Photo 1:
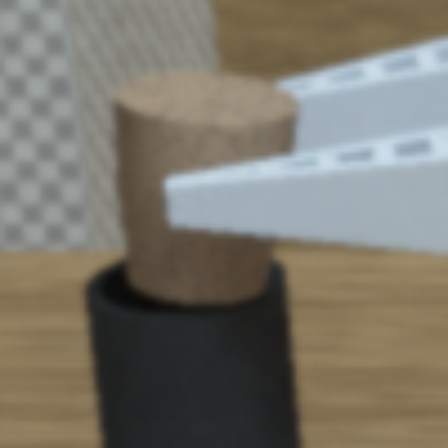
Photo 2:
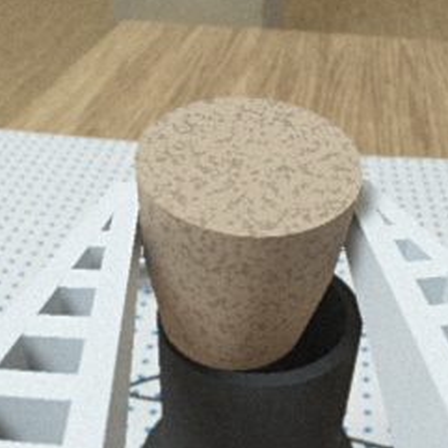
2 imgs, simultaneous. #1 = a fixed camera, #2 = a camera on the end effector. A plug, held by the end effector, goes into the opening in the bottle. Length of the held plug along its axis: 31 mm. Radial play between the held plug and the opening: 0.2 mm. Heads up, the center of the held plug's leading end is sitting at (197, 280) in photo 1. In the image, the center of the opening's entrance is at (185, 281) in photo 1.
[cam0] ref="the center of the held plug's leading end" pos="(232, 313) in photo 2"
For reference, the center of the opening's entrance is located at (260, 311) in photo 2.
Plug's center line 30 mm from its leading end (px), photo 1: (206, 105)
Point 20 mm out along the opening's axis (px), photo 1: (173, 168)
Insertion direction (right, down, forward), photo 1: [0.06, 0.91, 0.42]
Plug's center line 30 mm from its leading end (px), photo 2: (248, 165)
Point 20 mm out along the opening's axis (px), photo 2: (266, 211)
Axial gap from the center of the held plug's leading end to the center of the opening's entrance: 1.8 mm
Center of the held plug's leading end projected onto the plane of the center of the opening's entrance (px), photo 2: (232, 321)
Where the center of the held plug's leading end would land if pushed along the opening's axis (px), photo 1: (198, 290)

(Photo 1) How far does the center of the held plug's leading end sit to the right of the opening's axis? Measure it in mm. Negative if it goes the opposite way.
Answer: 2.1

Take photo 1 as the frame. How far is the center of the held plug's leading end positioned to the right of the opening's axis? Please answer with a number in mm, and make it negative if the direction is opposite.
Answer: 2.1

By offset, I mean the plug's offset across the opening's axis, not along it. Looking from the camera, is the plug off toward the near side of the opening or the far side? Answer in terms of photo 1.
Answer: Near side

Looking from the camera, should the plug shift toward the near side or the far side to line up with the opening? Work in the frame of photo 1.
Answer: Far side

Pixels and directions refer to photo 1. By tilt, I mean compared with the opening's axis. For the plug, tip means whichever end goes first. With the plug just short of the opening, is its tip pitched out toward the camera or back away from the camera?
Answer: Out toward the camera

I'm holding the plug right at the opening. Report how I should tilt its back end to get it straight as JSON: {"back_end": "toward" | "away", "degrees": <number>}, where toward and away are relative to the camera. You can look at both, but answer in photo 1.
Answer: {"back_end": "toward", "degrees": 2}

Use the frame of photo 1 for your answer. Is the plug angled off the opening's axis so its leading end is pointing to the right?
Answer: No

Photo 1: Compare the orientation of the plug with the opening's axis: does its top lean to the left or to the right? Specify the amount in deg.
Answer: Right, 8°
